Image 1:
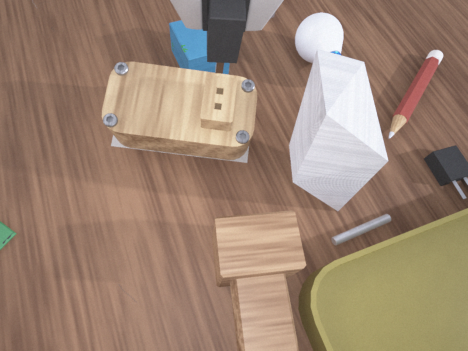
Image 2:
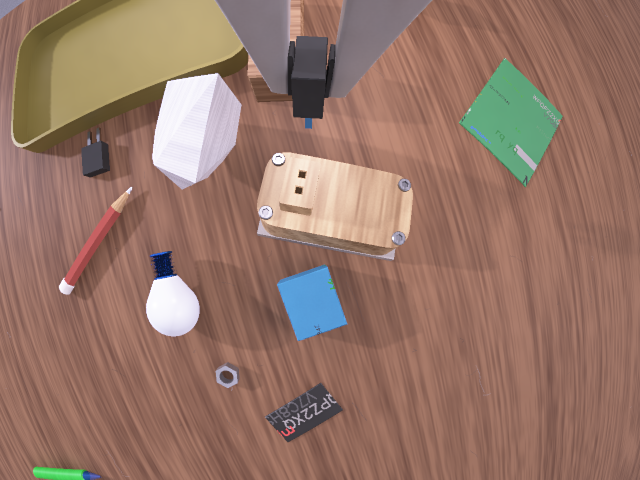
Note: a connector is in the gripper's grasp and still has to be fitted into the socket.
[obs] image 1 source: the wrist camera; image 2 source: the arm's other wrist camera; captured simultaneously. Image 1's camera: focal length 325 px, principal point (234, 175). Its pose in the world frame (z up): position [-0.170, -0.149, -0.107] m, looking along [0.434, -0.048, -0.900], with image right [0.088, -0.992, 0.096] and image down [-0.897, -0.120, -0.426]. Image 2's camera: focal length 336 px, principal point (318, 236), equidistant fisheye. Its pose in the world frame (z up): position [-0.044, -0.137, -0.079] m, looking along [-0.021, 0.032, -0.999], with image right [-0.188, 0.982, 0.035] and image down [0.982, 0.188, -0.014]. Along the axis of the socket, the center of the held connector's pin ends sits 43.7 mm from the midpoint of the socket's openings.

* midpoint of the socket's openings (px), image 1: (219, 98)
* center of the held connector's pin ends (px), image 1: (218, 59)
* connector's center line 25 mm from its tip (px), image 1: (225, 6)
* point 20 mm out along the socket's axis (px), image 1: (220, 75)
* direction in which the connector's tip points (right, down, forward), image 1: [-0.11, 0.23, 0.97]
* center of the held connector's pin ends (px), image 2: (309, 116)
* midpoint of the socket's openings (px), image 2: (300, 182)
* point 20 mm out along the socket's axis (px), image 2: (301, 163)
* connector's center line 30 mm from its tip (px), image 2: (310, 57)
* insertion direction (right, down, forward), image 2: [-0.07, 0.22, 0.97]
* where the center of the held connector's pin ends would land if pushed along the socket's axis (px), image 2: (304, 166)
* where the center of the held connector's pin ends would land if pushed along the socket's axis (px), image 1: (216, 113)
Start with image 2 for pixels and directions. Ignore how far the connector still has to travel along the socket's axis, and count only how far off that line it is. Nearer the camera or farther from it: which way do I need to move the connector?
Nearer the camera.
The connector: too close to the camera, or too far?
Too far
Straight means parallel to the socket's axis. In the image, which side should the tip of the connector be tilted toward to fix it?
Left
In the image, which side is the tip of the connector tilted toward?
Right
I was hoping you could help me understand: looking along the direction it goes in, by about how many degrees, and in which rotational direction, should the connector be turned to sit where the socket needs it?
7° clockwise
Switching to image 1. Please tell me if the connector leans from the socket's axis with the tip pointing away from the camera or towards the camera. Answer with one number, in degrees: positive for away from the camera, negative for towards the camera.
0
